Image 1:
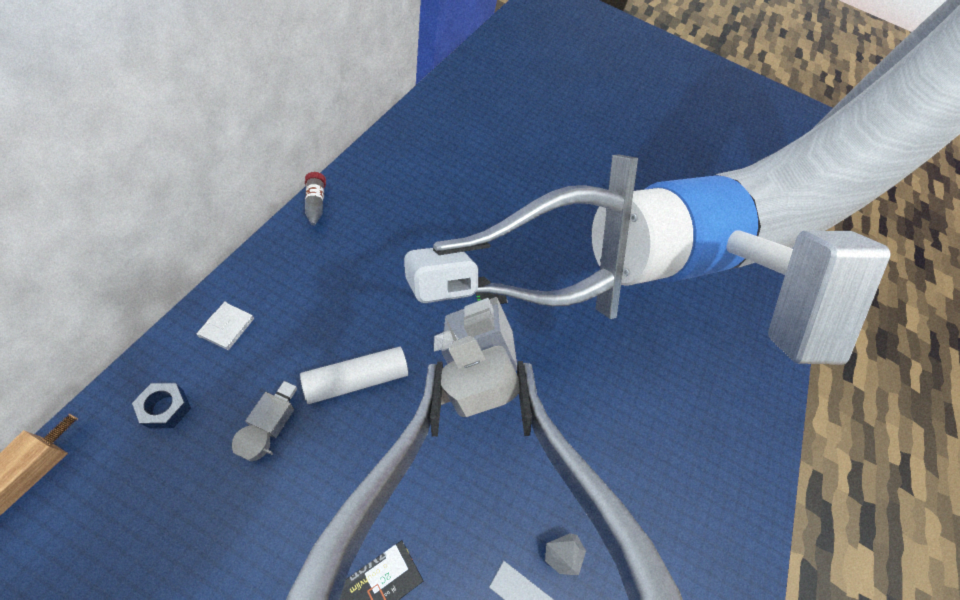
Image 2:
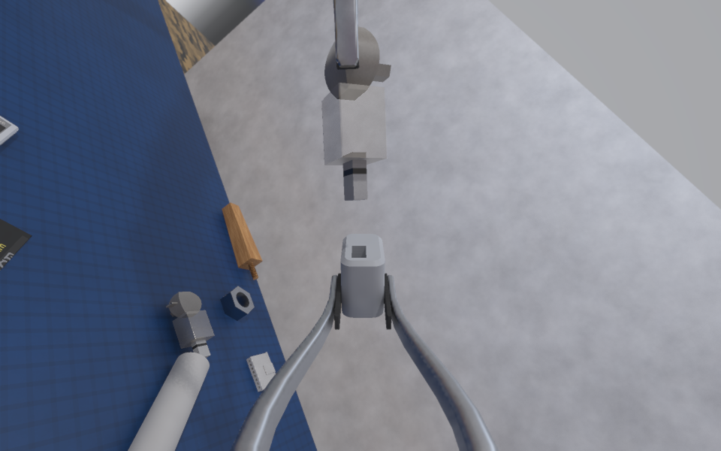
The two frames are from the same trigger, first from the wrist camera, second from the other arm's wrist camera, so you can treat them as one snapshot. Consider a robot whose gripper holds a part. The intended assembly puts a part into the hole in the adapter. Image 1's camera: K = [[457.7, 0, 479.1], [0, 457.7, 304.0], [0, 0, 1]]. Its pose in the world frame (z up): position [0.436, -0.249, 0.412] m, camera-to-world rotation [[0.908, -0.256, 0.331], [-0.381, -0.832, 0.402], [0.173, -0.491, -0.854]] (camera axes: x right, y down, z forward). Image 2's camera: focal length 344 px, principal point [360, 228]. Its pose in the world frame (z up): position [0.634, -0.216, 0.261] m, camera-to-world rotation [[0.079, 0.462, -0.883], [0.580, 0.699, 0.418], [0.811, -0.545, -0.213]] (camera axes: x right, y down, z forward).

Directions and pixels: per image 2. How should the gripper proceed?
Tilt the part's back end 2 deg to the right and 18 deg nearer to the camera, pivoting on its leading end. Twist it 22 deg clockwise, as seen from its back end. Move the part 1 mm to the right and 2 mm further from the camera. Then push it straight in.
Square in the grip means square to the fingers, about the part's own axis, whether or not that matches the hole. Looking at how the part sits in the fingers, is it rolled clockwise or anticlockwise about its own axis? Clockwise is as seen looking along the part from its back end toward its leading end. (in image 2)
anticlockwise
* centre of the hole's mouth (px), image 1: [459, 285]
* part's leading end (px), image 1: [478, 307]
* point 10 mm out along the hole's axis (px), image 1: [465, 292]
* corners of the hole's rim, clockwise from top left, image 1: [447, 280], [470, 277], [470, 289], [447, 292]
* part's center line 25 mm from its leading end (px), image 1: [479, 336]
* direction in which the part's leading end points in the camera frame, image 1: [-0.01, -0.47, 0.88]
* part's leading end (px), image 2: [355, 200]
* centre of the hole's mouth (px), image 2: [358, 251]
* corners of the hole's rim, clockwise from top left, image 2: [352, 245], [365, 245], [366, 257], [351, 257]
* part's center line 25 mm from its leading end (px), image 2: [353, 138]
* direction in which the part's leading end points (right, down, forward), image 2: [0.04, 1.00, 0.07]
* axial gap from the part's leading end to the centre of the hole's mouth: 24 mm
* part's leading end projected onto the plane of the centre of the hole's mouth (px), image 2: [356, 253]
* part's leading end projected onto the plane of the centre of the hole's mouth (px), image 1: [463, 286]
